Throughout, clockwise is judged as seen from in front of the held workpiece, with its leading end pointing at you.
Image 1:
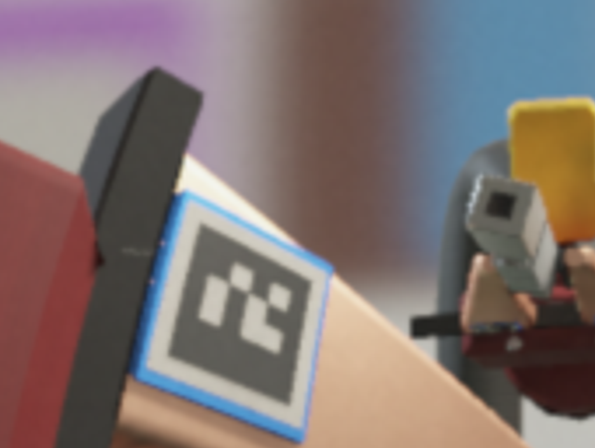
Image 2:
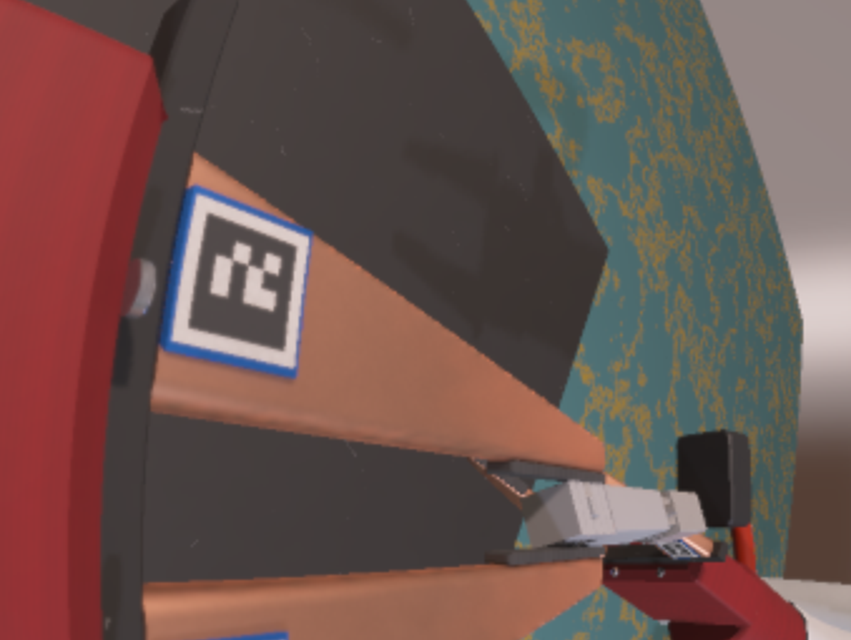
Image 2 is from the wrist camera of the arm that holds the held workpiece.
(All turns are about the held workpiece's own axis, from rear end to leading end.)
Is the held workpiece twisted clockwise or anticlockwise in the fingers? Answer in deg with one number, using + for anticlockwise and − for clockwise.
-18

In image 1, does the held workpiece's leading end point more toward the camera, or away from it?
Toward
